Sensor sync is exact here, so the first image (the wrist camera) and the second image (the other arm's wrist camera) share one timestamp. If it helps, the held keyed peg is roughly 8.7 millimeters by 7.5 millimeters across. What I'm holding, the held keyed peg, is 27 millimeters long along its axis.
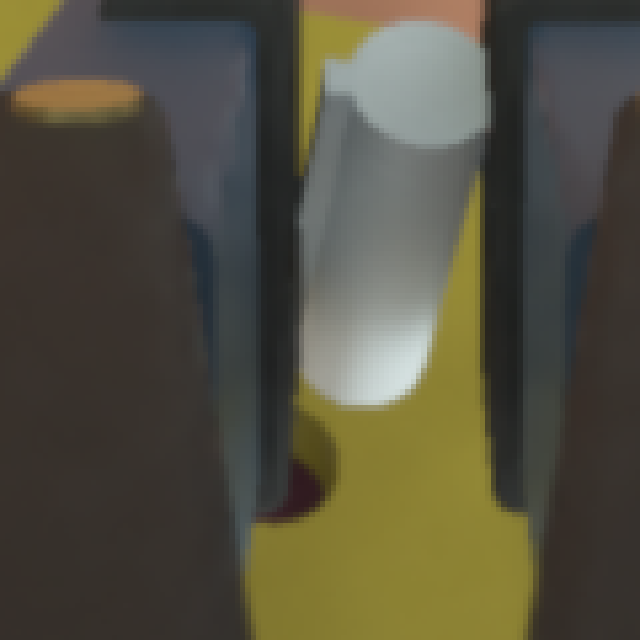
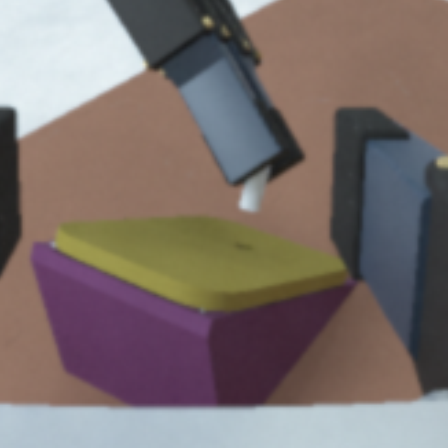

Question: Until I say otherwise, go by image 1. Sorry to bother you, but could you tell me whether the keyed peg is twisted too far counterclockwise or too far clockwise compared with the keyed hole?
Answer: Counterclockwise
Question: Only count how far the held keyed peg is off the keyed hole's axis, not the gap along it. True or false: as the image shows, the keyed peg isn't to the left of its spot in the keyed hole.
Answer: True
